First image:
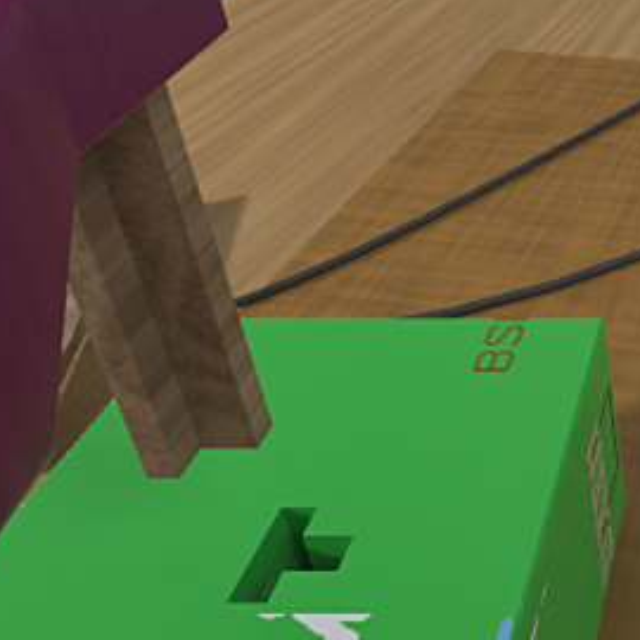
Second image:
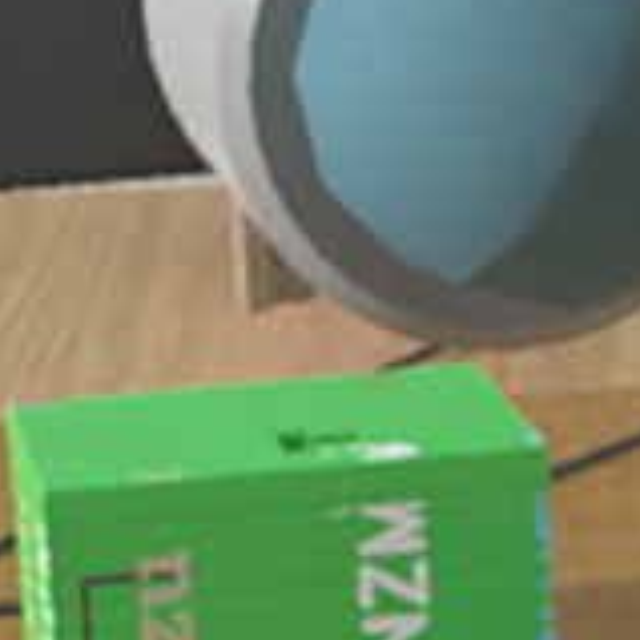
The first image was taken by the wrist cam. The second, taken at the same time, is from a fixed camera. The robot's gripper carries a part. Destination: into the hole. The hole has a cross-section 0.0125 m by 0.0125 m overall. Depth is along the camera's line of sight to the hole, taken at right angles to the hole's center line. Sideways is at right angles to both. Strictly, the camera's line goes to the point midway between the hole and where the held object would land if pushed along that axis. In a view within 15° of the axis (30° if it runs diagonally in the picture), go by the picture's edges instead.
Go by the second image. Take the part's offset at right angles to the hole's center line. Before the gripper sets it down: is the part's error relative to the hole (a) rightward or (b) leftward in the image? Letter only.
b

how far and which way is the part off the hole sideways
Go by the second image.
5.1 mm left

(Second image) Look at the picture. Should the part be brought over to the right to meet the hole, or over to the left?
right

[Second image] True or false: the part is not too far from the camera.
True

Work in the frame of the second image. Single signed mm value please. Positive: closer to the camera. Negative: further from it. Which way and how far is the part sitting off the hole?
0.8

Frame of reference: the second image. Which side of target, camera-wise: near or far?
Near.
